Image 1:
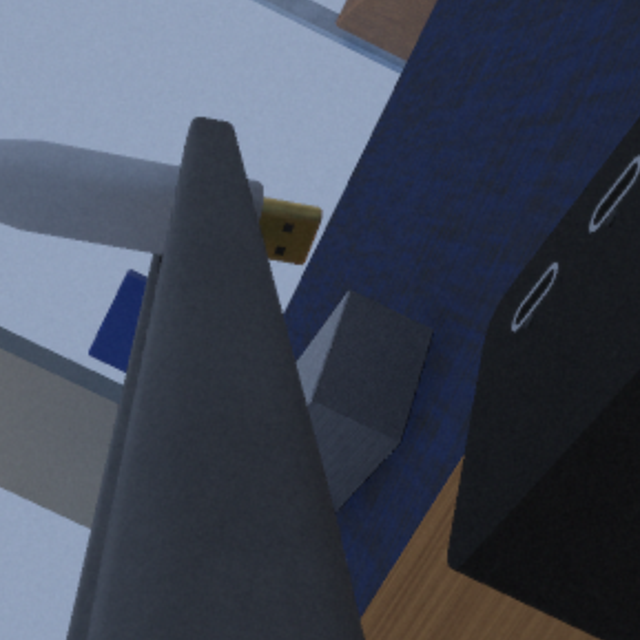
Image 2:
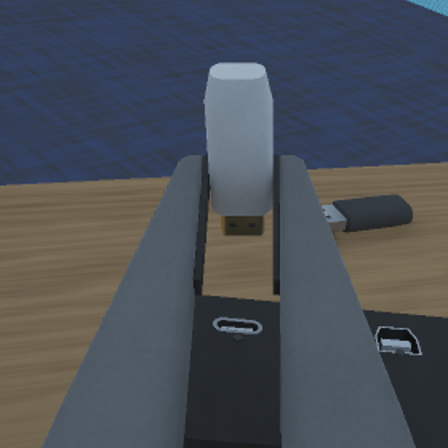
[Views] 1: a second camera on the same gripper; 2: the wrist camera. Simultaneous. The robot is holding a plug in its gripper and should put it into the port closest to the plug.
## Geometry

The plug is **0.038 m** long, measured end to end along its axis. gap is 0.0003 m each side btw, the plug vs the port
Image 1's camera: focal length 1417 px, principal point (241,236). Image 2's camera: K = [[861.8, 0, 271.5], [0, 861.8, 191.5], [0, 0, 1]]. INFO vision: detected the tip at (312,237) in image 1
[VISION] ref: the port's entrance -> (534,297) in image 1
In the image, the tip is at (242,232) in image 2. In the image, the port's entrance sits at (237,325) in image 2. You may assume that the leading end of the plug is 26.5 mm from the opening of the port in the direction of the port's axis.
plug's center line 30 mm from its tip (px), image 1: (46,188)
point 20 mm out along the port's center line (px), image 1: (379,221)
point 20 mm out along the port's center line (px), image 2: (248,246)
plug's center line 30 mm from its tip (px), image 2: (238,109)
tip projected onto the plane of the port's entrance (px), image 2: (228,341)
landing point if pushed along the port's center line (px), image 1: (522,339)
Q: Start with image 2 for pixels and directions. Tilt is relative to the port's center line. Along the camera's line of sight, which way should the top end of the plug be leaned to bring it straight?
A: Away from the camera
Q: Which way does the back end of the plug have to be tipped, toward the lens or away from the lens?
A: Away from the lens
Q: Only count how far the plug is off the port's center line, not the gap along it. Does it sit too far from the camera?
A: No.
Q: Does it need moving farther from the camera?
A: Yes.
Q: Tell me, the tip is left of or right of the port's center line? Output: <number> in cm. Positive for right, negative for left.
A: -0.2
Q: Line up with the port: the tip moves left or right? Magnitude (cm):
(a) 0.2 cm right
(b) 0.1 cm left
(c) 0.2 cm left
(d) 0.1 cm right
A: a
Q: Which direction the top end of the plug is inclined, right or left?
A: It is inclined to the left.
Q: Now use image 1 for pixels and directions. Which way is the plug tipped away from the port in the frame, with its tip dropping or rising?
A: rising
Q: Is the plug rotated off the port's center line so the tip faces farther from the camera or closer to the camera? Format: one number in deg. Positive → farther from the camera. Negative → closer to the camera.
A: +7
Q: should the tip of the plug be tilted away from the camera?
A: no
